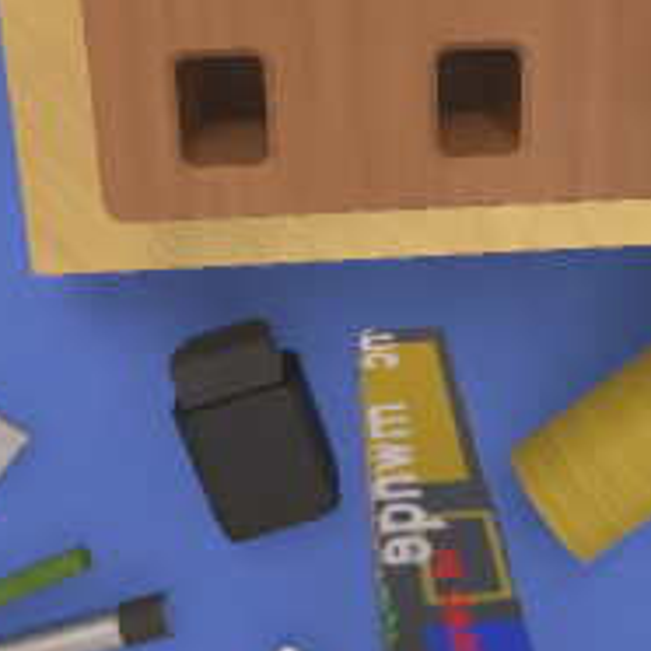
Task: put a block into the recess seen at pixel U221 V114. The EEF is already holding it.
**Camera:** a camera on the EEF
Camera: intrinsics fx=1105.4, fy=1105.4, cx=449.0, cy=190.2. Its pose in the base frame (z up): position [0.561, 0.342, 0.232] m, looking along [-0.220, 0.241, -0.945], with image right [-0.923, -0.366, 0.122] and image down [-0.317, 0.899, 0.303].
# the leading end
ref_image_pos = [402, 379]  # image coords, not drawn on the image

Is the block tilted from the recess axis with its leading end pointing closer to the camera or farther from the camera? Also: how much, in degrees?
0°
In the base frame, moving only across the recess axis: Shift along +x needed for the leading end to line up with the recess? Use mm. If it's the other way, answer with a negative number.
34
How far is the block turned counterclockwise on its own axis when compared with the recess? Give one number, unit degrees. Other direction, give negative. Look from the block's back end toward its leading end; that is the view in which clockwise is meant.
0
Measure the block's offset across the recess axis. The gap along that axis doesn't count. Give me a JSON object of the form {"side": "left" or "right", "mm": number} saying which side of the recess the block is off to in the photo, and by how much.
{"side": "right", "mm": 26}
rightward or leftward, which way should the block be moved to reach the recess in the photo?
leftward
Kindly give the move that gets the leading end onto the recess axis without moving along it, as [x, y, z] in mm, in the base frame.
[34.1, -18.1, 0.0]
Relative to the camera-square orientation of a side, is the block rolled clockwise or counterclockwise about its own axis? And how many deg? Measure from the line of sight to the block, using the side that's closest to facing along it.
8° clockwise
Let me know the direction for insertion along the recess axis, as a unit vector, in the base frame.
[0.00, 0.00, -1.00]
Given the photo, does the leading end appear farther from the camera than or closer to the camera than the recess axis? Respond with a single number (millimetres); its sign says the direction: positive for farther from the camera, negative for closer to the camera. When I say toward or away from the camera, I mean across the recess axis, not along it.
28
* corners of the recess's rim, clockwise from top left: [172, 59], [263, 56], [269, 167], [181, 170]
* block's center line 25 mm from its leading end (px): [420, 479]
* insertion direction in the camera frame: [-0.12, -0.30, 0.95]
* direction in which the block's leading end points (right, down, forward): [-0.12, -0.30, 0.95]
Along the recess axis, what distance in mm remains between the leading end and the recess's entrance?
Hard to tell from nearly end-on: roughly 29 to 48 mm. A side view would help.
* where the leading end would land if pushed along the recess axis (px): [385, 282]
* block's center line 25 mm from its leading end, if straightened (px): [420, 479]
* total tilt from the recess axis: 0°
